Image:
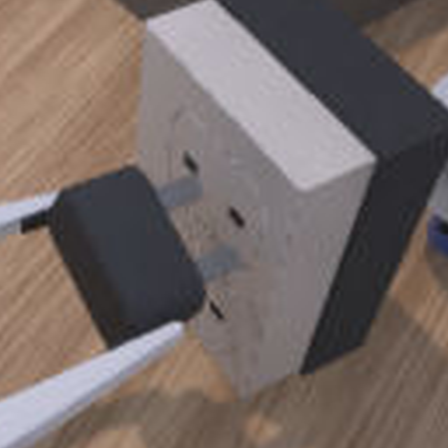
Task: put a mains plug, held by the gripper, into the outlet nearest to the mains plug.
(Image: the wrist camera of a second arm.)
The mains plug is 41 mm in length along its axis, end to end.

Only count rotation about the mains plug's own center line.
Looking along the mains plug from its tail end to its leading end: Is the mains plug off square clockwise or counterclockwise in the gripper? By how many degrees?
Clockwise, 20 degrees
